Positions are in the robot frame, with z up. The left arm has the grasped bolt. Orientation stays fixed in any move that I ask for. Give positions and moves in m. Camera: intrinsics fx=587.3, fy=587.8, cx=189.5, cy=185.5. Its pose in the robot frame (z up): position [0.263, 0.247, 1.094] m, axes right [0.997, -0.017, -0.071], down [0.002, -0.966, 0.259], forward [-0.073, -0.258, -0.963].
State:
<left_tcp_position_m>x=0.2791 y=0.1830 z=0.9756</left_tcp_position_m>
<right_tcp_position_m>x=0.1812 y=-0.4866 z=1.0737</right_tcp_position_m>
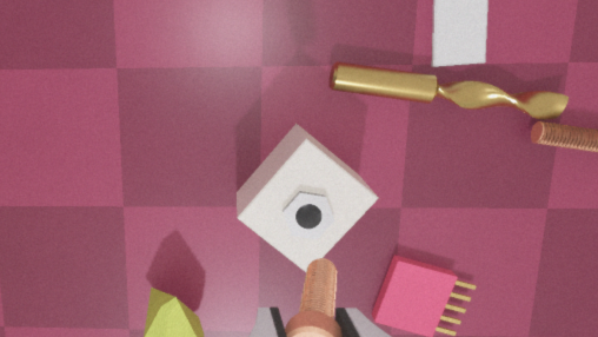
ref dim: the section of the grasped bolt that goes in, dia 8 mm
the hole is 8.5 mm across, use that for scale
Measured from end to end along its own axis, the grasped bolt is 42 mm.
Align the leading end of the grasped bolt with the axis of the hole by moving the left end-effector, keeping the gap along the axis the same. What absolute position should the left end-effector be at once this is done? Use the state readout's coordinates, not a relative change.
x=0.2797 y=0.1871 z=0.9756

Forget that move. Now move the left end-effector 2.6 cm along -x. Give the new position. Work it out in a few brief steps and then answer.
Now at x=0.2791 y=0.1830 z=0.9756
Move by x=-0.0260 y=0.0000 z=0.0000
x: 0.2791 - 0.0260 = 0.2531
y: 0.1830 + 0.0000 = 0.1830
z: 0.9756 + 0.0000 = 0.9756
=> x=0.2531 y=0.1830 z=0.9756
